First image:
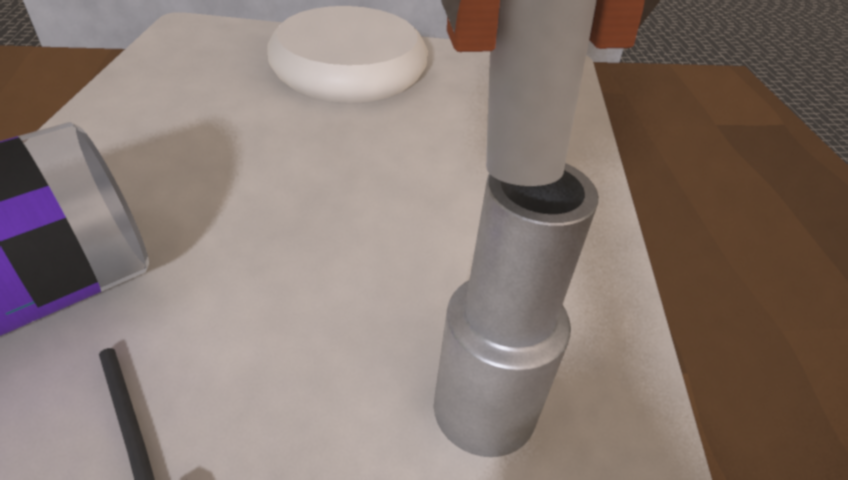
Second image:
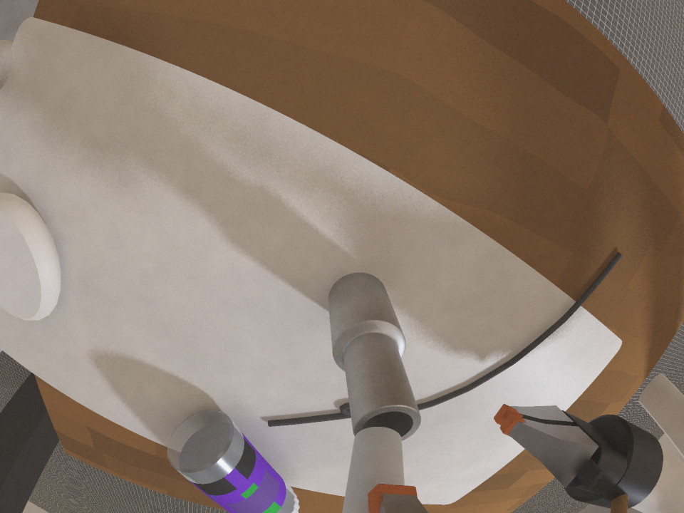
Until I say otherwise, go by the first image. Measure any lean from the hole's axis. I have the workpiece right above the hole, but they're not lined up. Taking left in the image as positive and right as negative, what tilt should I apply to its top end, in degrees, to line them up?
-6°
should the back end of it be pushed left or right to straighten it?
right
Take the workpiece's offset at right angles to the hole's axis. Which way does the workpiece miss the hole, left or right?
left
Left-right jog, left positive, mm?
-5 mm
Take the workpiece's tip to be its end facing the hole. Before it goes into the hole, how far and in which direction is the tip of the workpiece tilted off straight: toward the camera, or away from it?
9° toward the camera
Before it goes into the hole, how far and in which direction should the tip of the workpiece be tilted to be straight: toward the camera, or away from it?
9° away from the camera
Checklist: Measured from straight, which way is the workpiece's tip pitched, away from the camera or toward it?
The tip is pitched 9° toward the camera.
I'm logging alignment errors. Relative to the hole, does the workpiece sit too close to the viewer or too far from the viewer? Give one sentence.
It sits too far from the viewer.
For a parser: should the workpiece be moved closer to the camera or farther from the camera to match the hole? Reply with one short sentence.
It should be moved closer to the camera.
